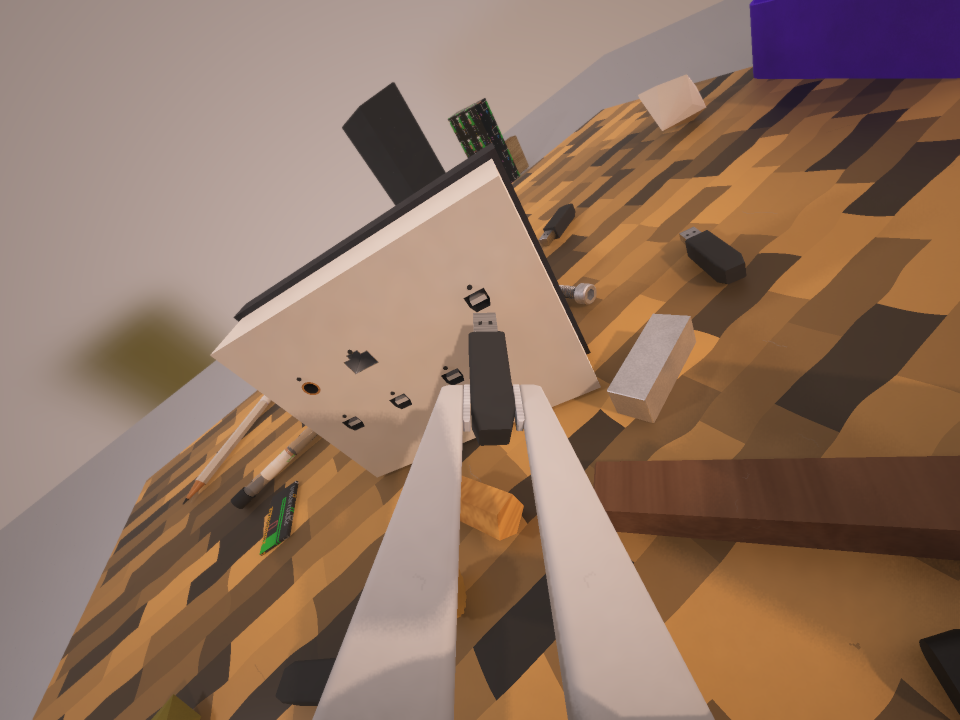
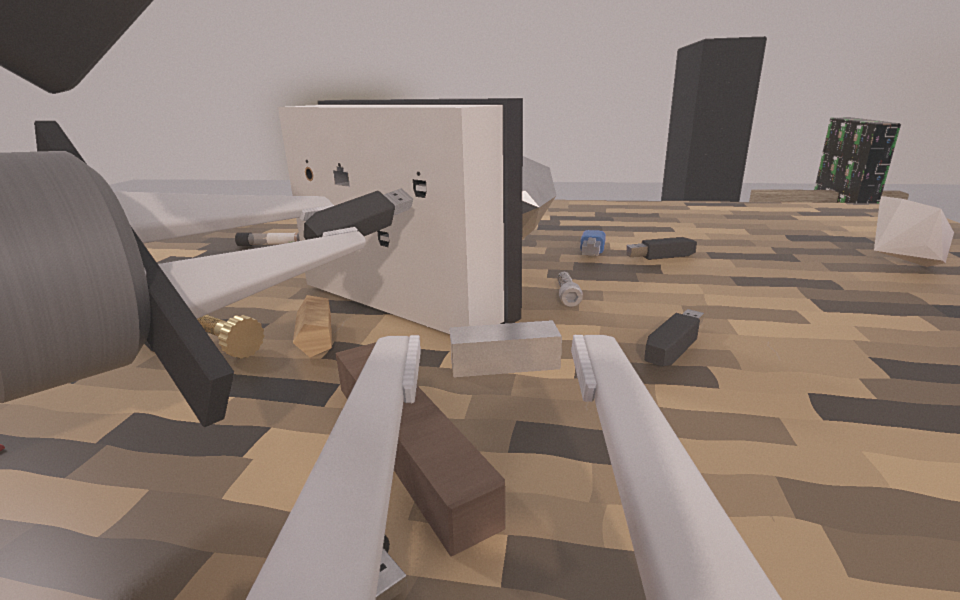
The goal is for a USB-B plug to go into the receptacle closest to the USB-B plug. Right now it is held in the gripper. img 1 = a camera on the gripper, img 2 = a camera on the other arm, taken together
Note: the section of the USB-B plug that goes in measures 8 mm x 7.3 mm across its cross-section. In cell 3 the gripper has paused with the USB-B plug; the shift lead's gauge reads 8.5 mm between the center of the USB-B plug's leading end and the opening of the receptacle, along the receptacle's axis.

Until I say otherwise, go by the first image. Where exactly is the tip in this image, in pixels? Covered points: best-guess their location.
[484, 320]
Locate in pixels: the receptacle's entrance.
[478, 301]
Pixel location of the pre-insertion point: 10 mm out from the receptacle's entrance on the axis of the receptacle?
[479, 315]
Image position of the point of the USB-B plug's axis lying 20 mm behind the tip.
[487, 360]
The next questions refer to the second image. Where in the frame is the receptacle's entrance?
[419, 188]
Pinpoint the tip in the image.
[406, 199]
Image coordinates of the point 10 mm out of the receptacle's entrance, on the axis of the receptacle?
[403, 192]
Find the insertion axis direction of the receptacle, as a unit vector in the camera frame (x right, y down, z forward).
[0.62, -0.31, 0.72]
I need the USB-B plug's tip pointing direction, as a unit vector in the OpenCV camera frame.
[0.67, -0.41, 0.62]
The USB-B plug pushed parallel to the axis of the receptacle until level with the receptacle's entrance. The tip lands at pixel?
[420, 196]
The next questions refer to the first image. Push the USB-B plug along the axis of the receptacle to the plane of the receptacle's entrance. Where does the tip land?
[482, 308]
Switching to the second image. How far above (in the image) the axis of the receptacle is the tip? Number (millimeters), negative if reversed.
-3.3
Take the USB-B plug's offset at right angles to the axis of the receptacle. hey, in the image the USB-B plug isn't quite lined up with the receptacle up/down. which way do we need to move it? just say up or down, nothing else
up
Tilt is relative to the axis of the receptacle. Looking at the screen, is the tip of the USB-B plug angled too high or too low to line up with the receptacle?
Too high
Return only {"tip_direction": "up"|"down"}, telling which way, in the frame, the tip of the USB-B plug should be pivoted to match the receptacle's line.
{"tip_direction": "down"}
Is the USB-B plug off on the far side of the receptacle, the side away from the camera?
Yes
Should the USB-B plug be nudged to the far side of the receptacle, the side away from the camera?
No
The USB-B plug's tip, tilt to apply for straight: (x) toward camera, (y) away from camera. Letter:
y
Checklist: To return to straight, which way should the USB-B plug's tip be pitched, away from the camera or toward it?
The tip should be pitched 6° away from the camera.
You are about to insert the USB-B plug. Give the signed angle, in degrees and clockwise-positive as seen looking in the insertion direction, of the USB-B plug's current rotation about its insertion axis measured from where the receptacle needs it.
+30°
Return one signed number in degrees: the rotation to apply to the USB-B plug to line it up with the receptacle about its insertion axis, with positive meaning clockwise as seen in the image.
-30
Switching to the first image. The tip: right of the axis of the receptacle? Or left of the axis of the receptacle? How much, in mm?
1.3 mm right
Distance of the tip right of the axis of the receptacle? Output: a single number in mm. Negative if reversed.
1.3
